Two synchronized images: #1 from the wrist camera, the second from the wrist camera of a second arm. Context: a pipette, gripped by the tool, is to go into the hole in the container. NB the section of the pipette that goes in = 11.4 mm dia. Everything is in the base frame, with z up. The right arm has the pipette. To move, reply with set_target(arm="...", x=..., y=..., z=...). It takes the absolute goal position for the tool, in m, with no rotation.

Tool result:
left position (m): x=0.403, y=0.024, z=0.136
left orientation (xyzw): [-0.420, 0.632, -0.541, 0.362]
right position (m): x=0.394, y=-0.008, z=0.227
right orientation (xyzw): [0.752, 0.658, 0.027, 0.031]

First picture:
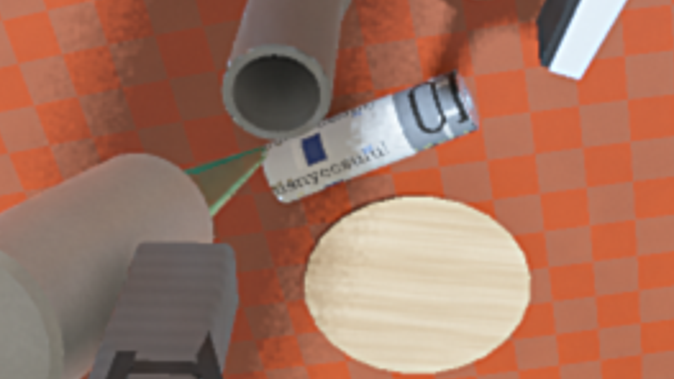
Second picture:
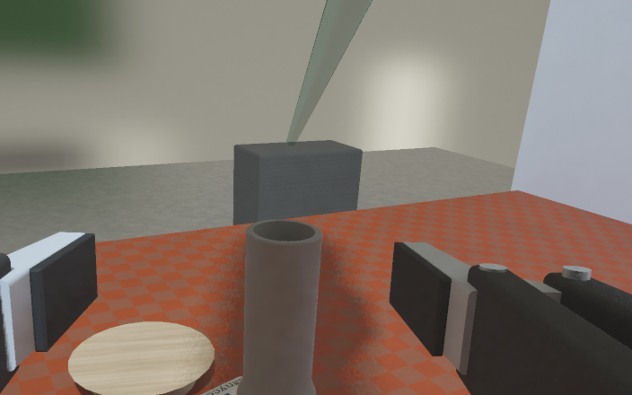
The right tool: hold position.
set_target(arm="right", x=0.394, y=-0.008, z=0.227)
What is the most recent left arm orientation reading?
[-0.420, 0.632, -0.541, 0.362]
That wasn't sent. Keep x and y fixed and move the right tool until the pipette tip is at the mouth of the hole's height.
set_target(arm="right", x=0.394, y=-0.008, z=0.203)
